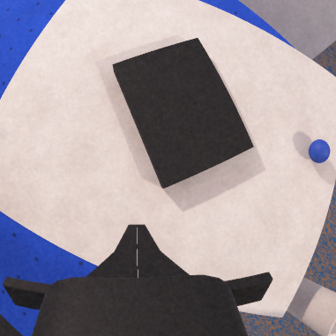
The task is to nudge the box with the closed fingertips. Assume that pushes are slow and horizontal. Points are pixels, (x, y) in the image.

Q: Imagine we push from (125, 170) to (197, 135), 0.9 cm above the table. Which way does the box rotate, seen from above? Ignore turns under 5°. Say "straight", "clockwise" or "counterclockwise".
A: counterclockwise
